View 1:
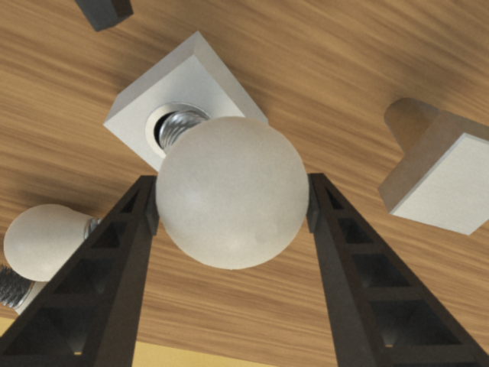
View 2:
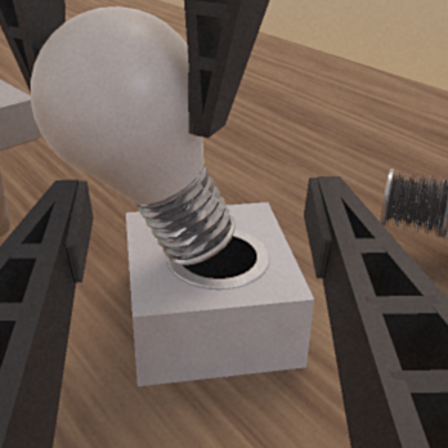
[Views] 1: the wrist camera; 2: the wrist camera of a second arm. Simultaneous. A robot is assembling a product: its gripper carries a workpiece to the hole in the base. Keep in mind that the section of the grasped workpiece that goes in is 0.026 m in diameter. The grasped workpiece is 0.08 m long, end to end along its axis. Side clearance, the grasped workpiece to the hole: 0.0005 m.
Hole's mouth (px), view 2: (218, 255)
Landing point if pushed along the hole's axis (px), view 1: (188, 126)
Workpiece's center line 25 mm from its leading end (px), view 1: (203, 156)
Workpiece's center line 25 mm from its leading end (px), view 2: (167, 180)
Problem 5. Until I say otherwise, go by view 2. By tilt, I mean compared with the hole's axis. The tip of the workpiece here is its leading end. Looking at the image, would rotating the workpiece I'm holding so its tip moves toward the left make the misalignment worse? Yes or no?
No
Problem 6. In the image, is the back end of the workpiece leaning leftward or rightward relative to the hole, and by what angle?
Leftward, 25.2°
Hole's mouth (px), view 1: (181, 135)
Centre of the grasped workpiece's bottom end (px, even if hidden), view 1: (186, 136)
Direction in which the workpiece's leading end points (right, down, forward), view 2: [0.42, 0.78, 0.46]
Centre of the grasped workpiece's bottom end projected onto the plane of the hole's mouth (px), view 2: (201, 259)
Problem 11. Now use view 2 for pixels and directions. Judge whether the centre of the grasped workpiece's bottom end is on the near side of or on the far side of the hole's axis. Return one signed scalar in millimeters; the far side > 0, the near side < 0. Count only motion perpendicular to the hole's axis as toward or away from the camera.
-3
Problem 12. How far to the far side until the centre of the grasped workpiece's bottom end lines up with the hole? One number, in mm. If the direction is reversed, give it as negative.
3
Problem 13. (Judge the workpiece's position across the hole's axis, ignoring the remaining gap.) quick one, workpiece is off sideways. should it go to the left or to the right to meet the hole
to the right
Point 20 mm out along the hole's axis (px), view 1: (177, 161)
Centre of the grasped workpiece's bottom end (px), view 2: (201, 240)
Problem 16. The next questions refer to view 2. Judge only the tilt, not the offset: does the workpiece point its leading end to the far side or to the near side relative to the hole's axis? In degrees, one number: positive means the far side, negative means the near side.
1.5
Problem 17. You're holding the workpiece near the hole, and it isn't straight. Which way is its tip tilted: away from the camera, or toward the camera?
away
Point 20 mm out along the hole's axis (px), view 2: (219, 204)
